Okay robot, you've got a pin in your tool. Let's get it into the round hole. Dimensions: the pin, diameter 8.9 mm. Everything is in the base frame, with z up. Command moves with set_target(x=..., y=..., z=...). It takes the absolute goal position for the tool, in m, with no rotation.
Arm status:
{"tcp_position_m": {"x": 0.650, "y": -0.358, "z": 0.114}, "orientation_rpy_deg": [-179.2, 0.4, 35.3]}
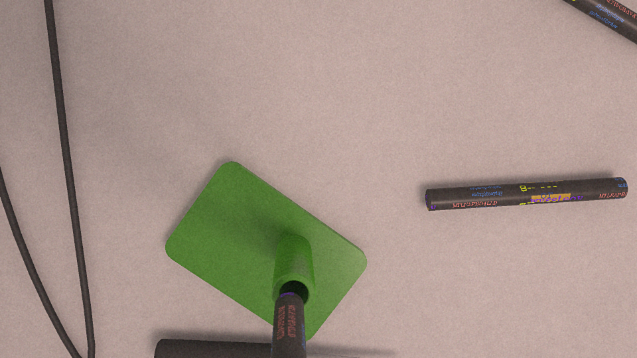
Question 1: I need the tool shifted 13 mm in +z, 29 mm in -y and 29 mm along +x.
set_target(x=0.679, y=-0.387, z=0.127)
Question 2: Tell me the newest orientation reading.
[-179.2, 0.4, 35.3]
